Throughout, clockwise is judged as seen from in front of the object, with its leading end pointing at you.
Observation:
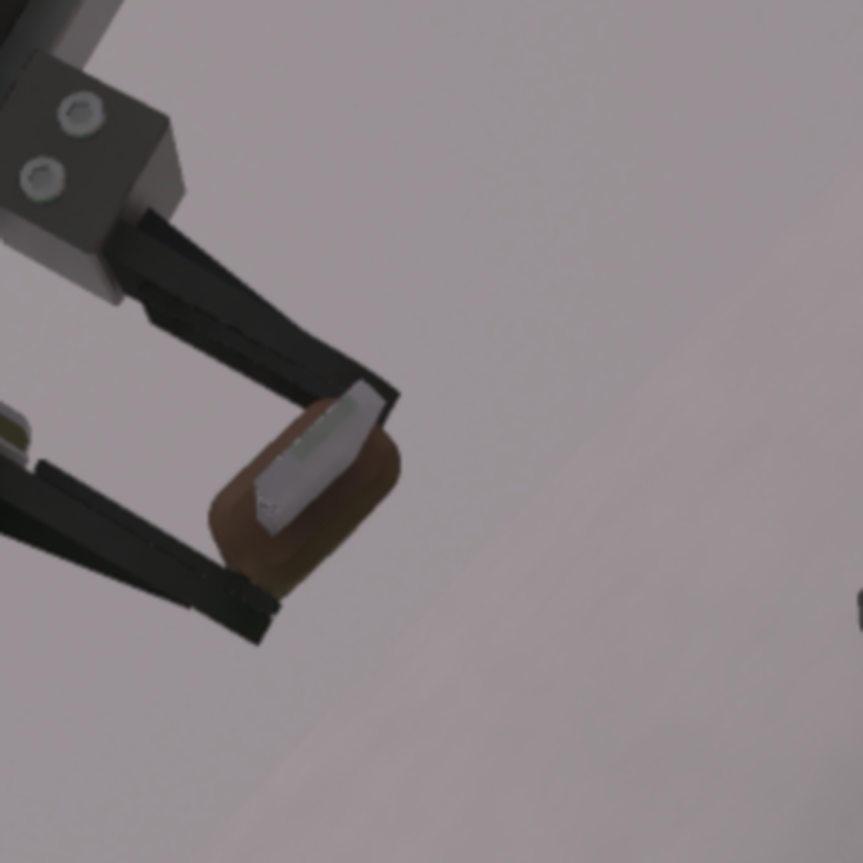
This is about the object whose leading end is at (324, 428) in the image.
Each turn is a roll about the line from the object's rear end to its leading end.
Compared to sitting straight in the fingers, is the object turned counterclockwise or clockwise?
clockwise
